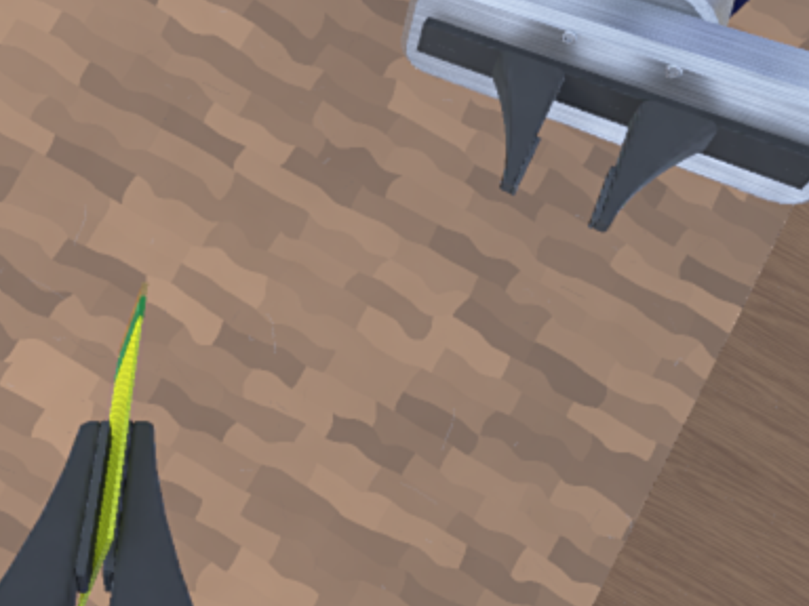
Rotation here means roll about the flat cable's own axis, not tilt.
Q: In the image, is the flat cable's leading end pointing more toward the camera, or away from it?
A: Away
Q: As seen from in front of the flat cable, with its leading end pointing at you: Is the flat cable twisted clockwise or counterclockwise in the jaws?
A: Counterclockwise
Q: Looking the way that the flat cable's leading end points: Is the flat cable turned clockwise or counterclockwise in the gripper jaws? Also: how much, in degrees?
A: Clockwise, 19°
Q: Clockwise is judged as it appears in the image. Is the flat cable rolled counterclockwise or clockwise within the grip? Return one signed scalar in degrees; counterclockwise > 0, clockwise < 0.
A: -19
